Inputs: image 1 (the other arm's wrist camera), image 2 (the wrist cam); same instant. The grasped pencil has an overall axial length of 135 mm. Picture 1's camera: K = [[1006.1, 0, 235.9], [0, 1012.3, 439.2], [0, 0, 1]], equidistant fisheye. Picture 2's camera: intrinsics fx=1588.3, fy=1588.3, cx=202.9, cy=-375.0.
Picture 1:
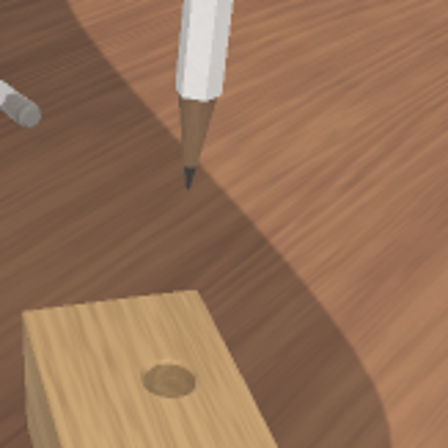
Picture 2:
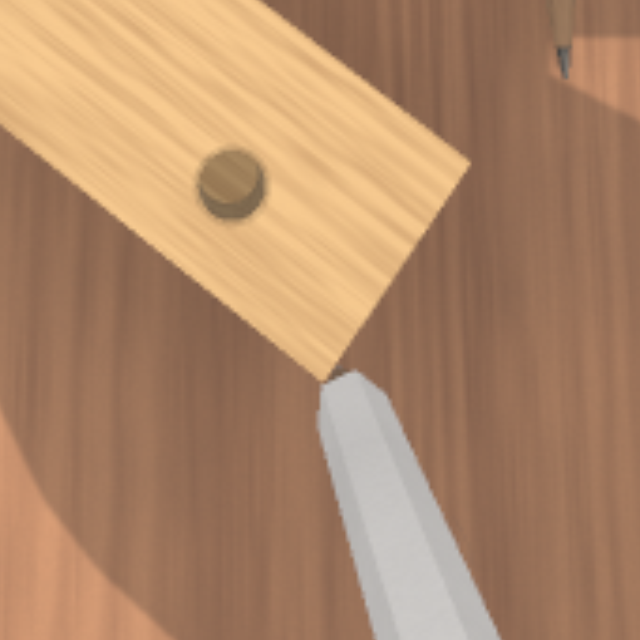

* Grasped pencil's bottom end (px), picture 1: [188, 187]
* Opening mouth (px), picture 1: [169, 377]
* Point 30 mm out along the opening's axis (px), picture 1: [181, 237]
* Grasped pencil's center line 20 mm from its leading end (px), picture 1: [198, 88]
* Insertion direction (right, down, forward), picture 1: [-0.10, 0.72, 0.69]
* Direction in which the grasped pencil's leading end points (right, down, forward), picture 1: [-0.12, 0.71, 0.69]
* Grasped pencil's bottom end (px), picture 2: [337, 370]
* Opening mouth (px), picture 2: [232, 186]
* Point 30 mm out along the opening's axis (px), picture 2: [239, 212]
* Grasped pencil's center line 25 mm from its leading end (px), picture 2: [356, 423]
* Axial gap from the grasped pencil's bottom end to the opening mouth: 26.9 mm
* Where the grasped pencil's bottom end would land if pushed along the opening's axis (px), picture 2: [318, 326]
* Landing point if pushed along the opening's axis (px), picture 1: [177, 306]
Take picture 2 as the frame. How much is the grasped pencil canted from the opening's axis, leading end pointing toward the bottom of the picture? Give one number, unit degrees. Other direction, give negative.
0
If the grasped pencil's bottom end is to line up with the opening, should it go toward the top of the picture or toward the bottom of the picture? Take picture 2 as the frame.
Up
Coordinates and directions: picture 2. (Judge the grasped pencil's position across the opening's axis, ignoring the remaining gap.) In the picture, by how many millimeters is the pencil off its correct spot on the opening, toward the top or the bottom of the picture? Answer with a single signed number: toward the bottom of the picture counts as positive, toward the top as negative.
+18.4 mm
